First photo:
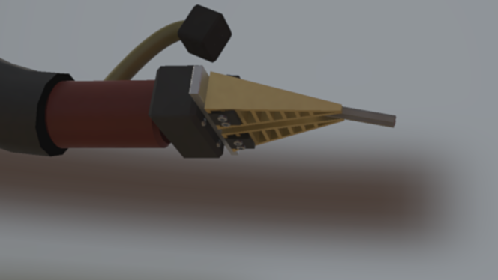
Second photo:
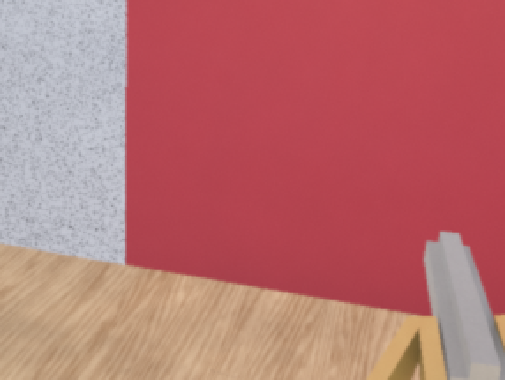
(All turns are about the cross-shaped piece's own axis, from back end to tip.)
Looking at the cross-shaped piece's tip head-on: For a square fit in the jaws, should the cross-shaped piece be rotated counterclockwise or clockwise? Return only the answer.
clockwise
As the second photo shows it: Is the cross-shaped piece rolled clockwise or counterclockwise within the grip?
clockwise
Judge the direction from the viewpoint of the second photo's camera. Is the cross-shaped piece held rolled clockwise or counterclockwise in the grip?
clockwise
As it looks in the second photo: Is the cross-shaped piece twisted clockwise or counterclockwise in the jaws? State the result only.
clockwise
